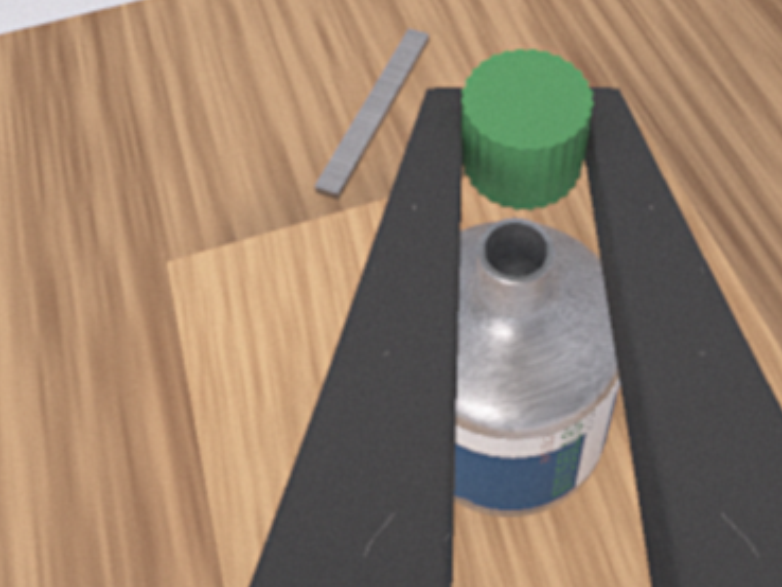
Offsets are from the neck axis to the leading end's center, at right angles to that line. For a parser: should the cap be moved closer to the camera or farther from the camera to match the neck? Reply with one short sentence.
It should be moved closer to the camera.
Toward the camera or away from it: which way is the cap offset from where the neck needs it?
Away
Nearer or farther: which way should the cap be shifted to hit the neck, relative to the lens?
Nearer
